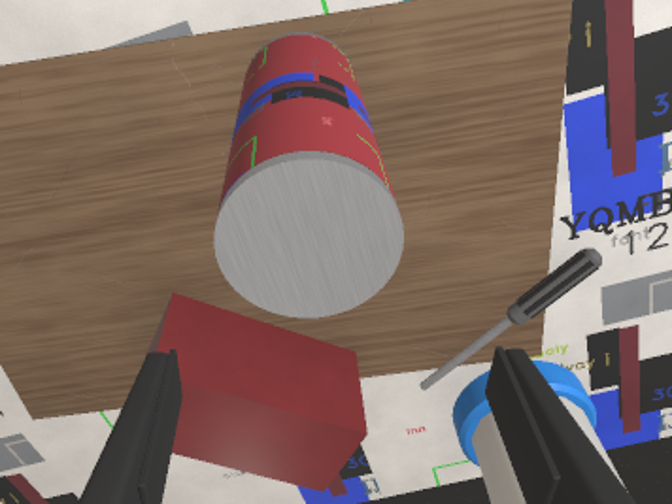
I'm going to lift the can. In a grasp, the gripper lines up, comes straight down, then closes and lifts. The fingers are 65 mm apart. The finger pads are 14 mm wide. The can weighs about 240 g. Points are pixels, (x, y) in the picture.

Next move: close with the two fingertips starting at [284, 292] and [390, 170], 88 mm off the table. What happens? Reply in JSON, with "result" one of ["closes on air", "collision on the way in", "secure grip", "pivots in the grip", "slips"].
{"result": "collision on the way in"}
